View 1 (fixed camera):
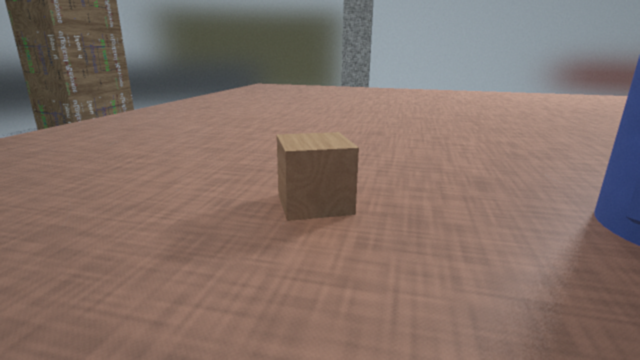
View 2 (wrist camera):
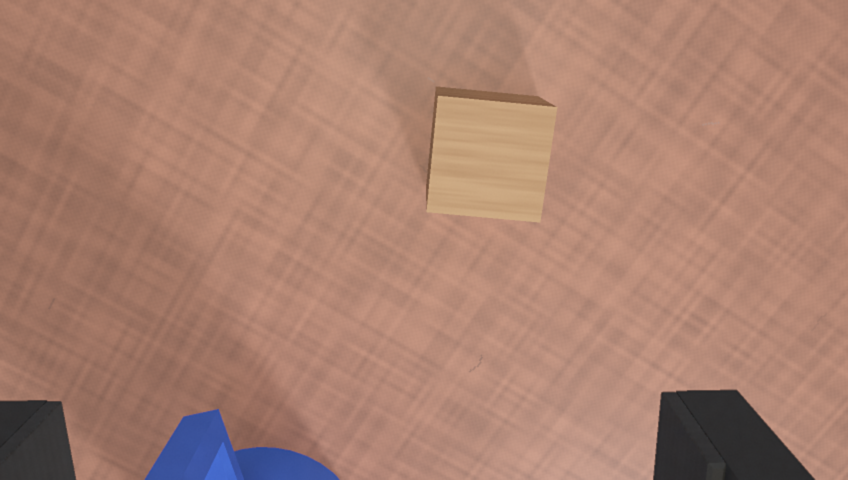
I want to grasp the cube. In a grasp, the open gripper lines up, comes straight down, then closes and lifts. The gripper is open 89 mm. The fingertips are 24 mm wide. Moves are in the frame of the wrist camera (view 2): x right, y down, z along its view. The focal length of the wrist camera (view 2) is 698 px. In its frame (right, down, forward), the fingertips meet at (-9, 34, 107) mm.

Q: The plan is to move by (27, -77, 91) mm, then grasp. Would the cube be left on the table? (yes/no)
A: no
